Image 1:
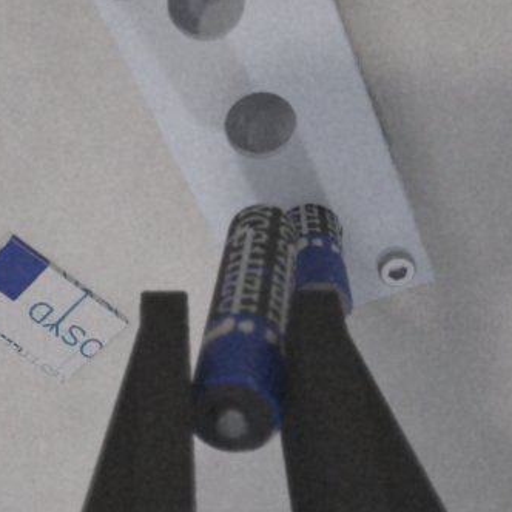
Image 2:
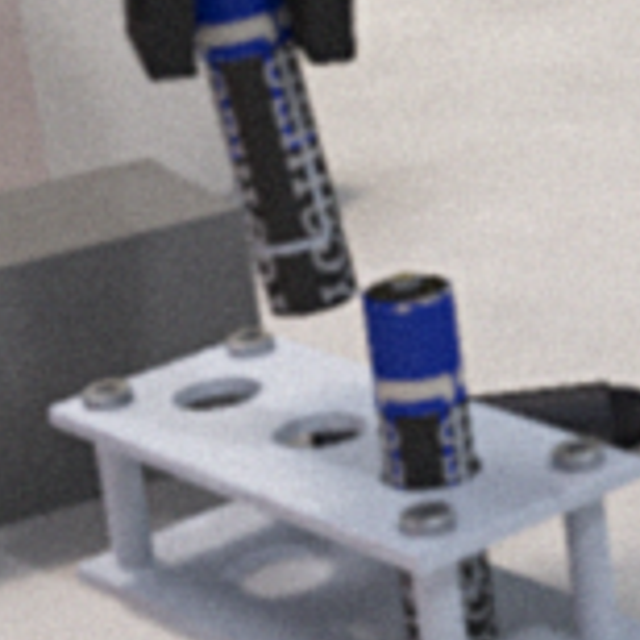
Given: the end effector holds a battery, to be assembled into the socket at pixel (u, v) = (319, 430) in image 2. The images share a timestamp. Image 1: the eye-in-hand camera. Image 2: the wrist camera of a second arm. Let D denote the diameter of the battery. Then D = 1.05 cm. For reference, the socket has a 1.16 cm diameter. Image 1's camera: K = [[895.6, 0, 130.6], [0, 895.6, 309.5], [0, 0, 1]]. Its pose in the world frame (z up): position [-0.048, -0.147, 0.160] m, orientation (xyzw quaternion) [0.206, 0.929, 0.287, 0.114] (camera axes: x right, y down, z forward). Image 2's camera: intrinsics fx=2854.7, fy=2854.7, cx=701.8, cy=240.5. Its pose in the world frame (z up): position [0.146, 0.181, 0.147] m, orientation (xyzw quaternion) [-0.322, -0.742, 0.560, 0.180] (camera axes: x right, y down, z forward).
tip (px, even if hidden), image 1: (263, 234)
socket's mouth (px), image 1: (260, 126)
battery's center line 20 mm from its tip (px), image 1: (251, 304)
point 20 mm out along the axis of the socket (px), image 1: (264, 184)
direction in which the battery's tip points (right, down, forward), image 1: [0.20, -0.53, 0.83]
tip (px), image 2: (315, 303)
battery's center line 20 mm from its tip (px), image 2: (271, 138)
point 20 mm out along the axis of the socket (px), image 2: (296, 272)
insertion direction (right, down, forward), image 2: [0.09, 0.95, 0.31]
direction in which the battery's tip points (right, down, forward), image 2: [0.21, 0.94, 0.28]
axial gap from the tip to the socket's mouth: 18.9 mm
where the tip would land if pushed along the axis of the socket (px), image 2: (337, 455)
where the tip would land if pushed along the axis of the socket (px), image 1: (260, 177)

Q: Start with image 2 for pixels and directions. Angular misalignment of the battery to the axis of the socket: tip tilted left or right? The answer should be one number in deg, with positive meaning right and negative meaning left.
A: 6

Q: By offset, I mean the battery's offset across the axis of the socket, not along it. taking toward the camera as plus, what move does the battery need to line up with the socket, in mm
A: -8.9 mm

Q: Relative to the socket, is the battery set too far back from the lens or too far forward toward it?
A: Too far forward toward the lens, 8.9 mm.

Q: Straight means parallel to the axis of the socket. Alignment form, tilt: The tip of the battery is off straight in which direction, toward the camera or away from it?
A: The tip is off straight by 2° toward the camera.

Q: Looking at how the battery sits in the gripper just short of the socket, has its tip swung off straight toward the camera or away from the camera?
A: Its tip has swung 2° toward the camera.

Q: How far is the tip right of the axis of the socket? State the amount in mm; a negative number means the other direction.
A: 1.7

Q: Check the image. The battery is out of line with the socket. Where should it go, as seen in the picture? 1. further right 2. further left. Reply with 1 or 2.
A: 2
